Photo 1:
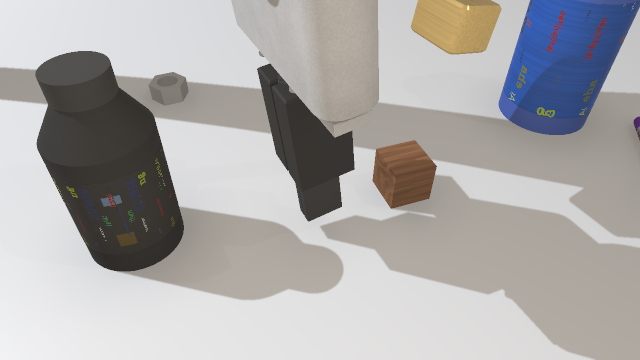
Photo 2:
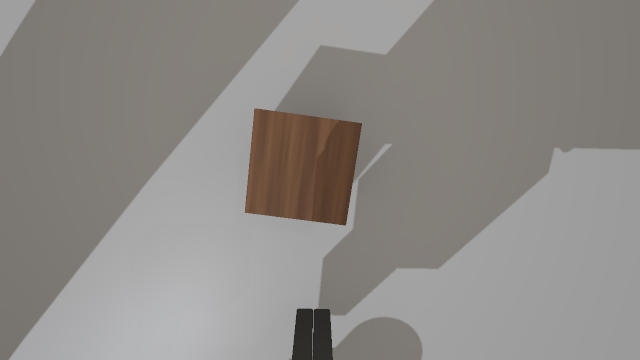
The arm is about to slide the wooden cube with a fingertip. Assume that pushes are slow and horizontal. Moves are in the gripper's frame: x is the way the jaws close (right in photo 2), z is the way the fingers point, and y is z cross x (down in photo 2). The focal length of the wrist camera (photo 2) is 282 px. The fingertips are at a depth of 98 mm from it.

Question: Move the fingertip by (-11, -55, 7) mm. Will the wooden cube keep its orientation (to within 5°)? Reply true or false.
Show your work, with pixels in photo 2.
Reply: The push goes from (312, 332) to (282, 175).
In photo 2, it goes mostly up.
The center of mass is at (304, 163).
The push's line passes left of the center of mass.
Pushing up, left of the center of mass, turns it clockwise.
Answer: false

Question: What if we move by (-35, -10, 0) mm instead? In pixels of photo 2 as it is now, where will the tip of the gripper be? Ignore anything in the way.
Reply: (210, 307)
